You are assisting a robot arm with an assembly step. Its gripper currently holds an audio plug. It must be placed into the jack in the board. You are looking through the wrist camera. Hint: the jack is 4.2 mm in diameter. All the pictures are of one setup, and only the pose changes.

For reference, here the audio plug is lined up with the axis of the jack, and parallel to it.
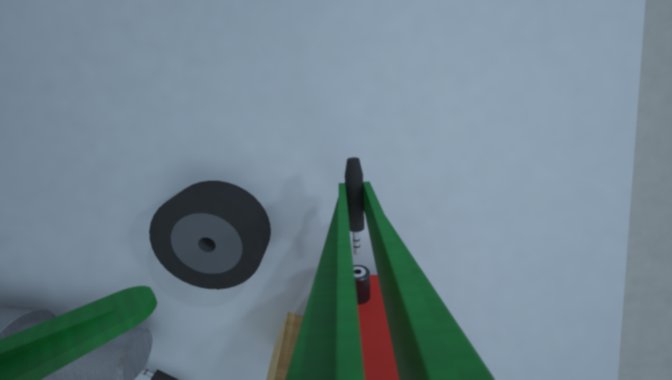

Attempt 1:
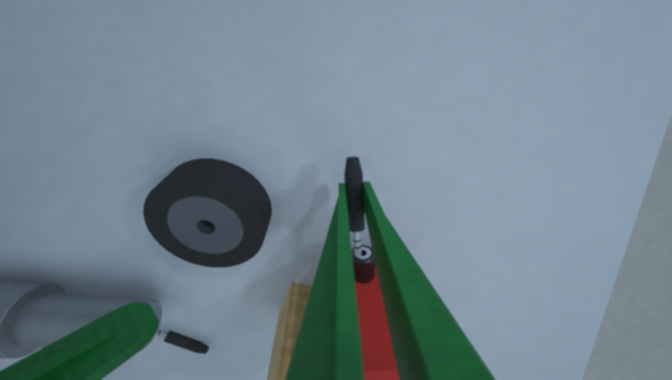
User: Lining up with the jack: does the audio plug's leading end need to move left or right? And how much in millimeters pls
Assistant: Right, 2.4 mm
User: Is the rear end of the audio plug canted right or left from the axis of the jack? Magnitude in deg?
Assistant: Left, 2 deg
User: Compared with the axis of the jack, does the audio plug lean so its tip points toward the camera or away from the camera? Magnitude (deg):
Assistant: Toward, 13 deg
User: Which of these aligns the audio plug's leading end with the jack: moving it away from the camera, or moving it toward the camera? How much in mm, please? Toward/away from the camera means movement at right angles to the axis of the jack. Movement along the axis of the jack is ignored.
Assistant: Away, 2.7 mm
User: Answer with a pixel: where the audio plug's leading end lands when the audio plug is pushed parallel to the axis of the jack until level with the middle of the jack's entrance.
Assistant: (357, 256)

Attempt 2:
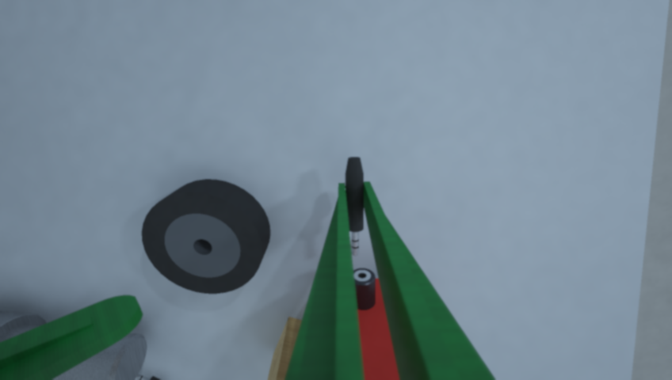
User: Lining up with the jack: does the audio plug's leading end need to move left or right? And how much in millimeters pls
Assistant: Right, 2.9 mm
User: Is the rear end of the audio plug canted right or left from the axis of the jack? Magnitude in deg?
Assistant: Right, 1 deg
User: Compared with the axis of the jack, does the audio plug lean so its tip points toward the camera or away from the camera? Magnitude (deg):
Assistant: Toward, 2 deg
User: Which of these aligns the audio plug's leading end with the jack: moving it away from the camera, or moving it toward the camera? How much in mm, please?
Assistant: Toward, 5.5 mm
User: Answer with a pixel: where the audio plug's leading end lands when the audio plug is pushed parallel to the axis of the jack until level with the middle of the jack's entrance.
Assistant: (355, 268)

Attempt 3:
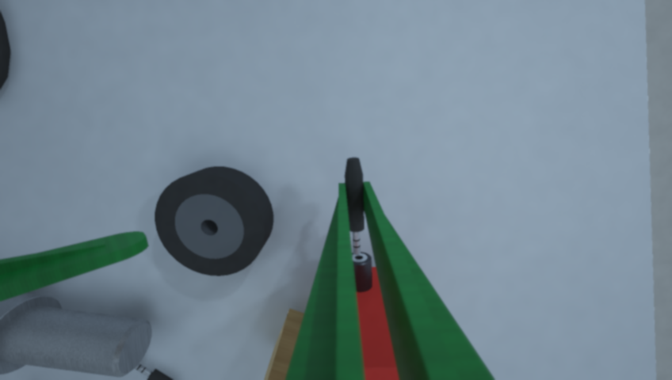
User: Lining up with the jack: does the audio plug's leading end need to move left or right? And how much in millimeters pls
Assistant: Right, 0.9 mm
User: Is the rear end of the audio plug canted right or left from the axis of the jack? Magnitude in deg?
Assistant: 0 deg
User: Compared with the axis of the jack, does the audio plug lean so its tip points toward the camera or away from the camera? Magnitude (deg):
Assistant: Away, 5 deg
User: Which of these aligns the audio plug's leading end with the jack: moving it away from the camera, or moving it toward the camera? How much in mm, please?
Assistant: Toward, 0.4 mm
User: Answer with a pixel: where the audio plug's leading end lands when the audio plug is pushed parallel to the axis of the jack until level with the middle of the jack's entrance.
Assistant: (357, 257)

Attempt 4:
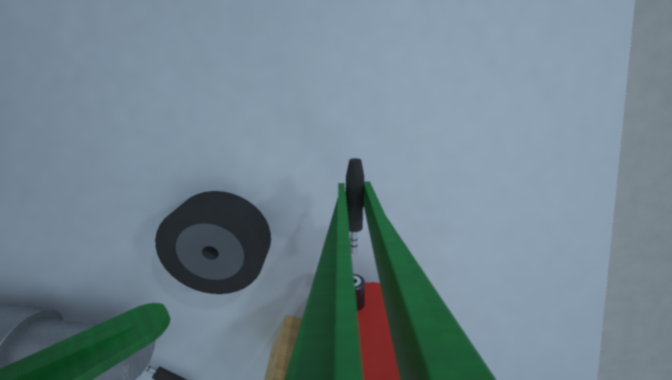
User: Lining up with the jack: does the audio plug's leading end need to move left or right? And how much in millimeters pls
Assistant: Left, 0.5 mm
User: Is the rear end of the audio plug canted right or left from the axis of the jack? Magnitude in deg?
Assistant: Right, 2 deg
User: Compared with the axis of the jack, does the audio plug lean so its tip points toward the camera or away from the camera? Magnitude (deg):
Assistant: Away, 1 deg
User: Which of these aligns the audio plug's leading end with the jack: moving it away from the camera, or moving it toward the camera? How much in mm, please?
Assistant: Away, 2.6 mm
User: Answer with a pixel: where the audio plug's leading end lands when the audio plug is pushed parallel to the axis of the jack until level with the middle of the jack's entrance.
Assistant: (354, 284)

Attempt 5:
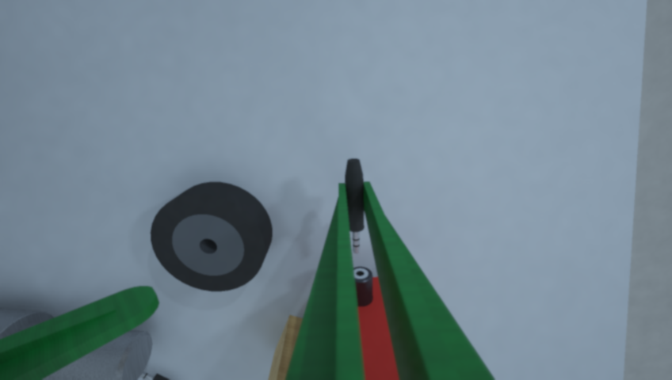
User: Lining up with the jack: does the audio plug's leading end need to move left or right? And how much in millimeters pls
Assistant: Right, 1.4 mm
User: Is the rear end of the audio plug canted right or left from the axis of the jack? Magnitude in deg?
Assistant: 0 deg
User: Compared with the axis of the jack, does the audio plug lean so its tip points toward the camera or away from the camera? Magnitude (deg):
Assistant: Away, 4 deg
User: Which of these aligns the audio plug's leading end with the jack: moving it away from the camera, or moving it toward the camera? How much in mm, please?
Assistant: Toward, 2.6 mm
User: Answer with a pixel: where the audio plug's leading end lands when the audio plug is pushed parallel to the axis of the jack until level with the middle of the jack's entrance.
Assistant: (357, 270)

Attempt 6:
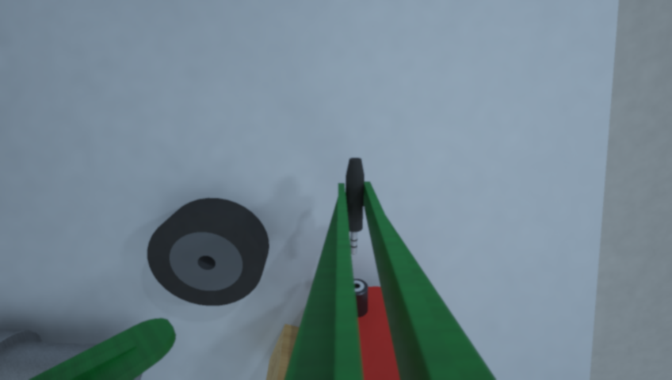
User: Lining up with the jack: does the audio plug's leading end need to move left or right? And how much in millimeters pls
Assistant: Right, 1.0 mm
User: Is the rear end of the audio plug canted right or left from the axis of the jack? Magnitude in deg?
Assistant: Right, 2 deg
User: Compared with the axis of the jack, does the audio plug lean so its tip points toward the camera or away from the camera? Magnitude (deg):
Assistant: 0 deg
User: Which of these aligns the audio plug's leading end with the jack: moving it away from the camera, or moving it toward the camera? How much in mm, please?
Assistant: Away, 1.1 mm
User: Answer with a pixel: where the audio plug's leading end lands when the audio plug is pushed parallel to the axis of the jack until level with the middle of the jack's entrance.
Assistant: (354, 287)

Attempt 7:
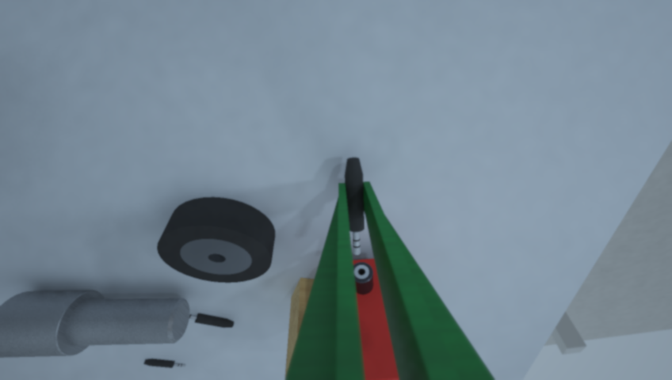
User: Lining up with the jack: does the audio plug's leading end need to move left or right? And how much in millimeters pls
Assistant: Right, 1.5 mm
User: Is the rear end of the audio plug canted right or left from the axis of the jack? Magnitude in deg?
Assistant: Right, 3 deg
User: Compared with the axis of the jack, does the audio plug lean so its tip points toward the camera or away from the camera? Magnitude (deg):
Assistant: Toward, 24 deg
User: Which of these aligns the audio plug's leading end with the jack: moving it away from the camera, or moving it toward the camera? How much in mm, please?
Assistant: Away, 0.8 mm
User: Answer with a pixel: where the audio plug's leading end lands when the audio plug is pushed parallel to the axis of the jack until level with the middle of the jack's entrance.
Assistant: (359, 273)
